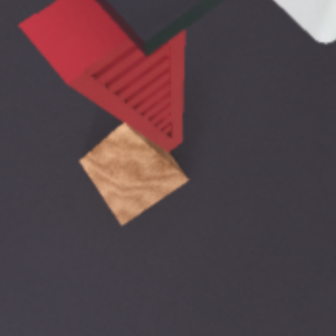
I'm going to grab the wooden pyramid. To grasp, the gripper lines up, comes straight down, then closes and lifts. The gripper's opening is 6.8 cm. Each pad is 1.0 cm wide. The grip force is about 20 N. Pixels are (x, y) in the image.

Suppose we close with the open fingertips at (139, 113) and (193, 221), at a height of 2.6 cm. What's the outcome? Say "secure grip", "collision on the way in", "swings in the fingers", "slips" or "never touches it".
secure grip
